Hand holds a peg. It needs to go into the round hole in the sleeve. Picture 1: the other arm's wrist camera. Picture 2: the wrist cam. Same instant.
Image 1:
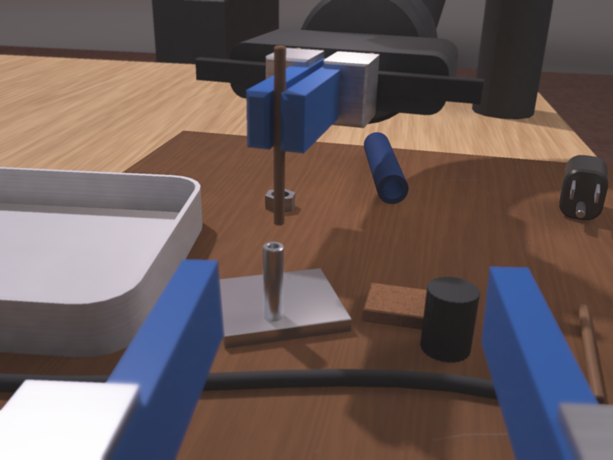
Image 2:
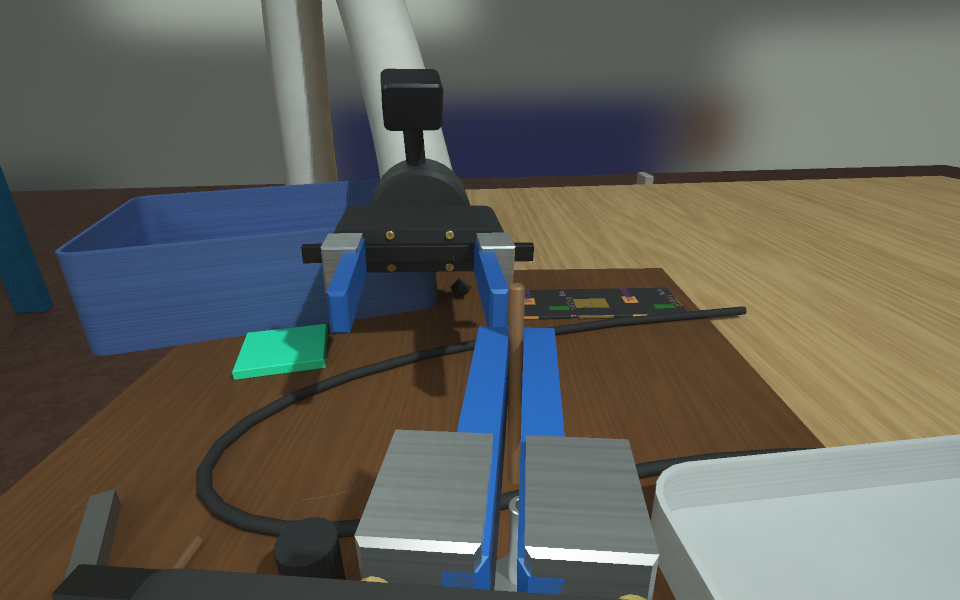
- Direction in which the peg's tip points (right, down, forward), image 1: [-0.02, 0.91, 0.42]
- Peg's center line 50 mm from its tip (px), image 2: (516,335)
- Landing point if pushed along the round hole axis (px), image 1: (278,246)
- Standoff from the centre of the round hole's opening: 9.4 mm

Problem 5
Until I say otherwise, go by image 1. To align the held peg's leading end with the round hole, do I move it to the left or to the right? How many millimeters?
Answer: Left, 2.1 mm
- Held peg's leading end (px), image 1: (279,224)
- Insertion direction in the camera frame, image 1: [-0.02, 0.91, 0.42]
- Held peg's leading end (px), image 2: (514,480)
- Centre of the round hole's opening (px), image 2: (521,504)
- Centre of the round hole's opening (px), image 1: (273,245)
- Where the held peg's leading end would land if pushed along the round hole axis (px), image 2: (514,504)
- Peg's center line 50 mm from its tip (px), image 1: (279,89)
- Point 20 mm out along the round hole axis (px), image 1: (273,196)
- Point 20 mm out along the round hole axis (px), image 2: (522,453)

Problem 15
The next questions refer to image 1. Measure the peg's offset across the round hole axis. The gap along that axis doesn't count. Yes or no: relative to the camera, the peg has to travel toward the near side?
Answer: No

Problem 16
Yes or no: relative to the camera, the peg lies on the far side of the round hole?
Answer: No

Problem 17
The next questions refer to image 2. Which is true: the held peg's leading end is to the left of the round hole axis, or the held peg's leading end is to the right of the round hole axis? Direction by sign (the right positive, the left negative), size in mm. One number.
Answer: -2.2
